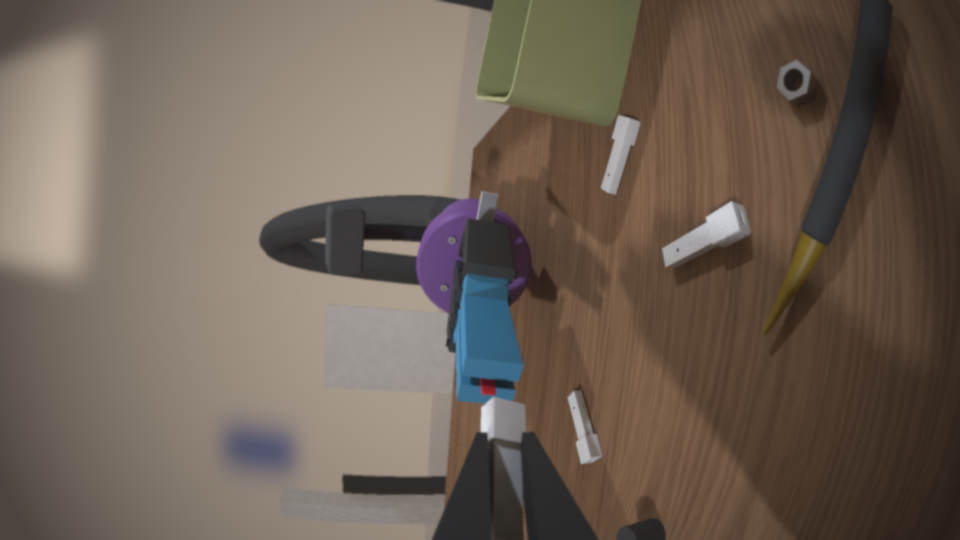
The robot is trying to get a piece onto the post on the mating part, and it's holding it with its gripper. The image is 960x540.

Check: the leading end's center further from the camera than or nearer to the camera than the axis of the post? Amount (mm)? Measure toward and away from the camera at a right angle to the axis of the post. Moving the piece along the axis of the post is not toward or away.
Nearer, 10 mm
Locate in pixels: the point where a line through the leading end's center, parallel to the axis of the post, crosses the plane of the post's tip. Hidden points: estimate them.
(497, 370)
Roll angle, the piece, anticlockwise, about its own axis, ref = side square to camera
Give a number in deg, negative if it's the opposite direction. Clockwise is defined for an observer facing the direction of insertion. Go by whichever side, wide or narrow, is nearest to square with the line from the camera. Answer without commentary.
-29
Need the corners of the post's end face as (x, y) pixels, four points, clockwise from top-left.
(483, 391), (495, 392), (494, 396), (482, 394)
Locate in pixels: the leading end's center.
(503, 406)
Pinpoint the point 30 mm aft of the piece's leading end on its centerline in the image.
(504, 500)
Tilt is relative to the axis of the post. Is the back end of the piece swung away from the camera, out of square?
Yes
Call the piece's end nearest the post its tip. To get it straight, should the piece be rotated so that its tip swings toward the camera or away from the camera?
Away from the camera
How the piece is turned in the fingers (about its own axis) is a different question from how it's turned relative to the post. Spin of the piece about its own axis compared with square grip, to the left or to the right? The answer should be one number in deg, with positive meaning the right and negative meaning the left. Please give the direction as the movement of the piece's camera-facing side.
25
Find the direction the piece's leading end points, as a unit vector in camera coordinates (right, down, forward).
[0.02, -0.65, 0.76]
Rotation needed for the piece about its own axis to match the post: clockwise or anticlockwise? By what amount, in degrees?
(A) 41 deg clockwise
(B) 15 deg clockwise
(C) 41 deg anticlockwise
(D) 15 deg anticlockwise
D
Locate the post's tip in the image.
(489, 393)
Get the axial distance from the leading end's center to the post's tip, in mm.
19 mm
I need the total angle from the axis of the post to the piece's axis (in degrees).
20 deg
